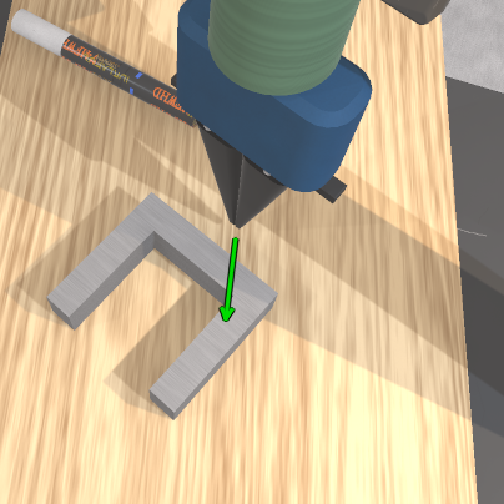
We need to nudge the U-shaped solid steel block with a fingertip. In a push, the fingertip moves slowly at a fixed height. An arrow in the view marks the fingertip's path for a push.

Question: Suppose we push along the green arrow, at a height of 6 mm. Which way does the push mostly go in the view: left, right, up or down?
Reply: down

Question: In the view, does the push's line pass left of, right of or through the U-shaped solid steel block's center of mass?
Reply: Right of it

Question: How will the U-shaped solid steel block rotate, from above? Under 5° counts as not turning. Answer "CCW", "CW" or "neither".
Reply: CW
